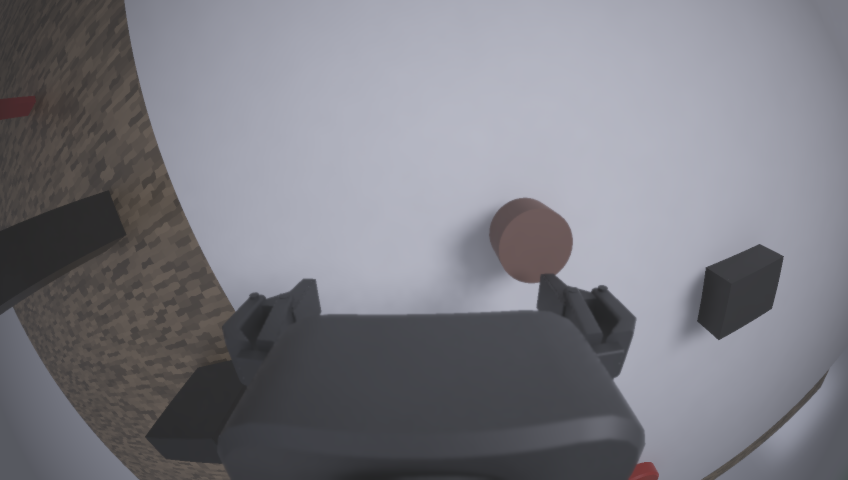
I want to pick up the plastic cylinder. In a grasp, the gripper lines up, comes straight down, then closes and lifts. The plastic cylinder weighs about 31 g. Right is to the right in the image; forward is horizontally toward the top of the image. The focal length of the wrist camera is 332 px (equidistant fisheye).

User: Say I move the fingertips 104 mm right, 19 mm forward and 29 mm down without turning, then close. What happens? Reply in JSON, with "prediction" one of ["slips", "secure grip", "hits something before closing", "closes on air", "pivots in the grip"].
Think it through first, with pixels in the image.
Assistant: Open fingertips: (519, 240) and (668, 236)
Their height above the table: 11 mm
Way in: a finger hits the plastic cylinder at (523, 266).
Answer: {"prediction": "hits something before closing"}

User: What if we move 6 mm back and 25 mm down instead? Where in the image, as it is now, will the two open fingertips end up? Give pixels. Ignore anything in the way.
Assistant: (332, 283) and (523, 279)
